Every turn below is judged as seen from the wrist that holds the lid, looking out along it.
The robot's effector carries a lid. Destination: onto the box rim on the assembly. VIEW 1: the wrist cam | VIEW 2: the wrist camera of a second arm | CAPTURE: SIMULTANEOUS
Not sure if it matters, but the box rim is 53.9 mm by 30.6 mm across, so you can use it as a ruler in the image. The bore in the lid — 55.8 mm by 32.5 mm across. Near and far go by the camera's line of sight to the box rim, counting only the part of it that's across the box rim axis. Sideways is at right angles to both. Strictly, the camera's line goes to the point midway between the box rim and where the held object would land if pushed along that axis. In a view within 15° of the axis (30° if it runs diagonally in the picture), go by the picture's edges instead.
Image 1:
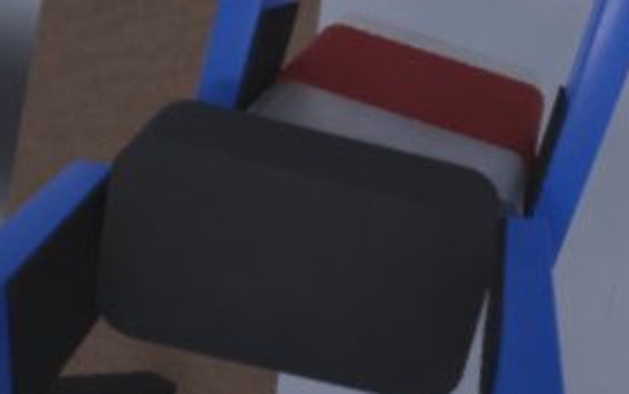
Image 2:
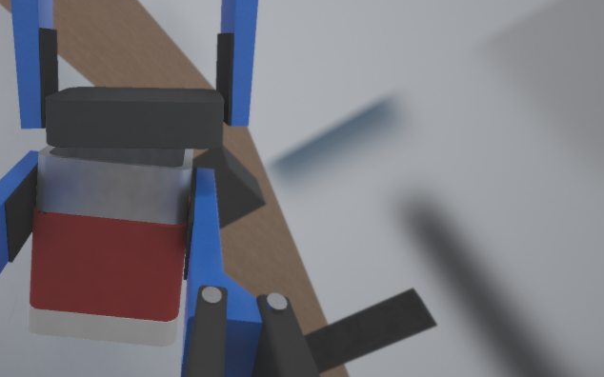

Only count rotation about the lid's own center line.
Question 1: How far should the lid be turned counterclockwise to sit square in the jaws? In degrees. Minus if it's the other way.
7.1
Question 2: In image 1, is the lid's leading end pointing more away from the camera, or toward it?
away
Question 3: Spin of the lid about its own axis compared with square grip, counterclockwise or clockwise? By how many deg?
7.1° clockwise
